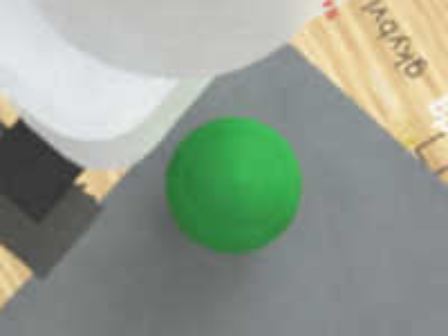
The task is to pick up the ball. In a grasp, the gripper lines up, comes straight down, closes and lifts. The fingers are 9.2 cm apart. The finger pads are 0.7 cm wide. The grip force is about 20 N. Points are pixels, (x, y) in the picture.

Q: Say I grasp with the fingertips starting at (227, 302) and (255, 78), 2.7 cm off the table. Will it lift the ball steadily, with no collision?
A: Yes.
